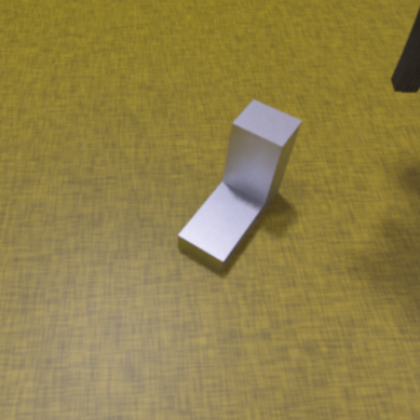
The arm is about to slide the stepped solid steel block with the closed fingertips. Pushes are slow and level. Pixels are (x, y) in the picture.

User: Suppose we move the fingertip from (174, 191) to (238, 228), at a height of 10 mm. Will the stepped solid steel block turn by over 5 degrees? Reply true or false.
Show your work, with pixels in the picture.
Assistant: In the picture, it goes mostly right.
The center of mass is at (246, 180). Projected to the push's height, it's at (242, 195).
The push's line passes below the center of mass.
Pushing right, below the center of mass, turns it counterclockwise.
Answer: true
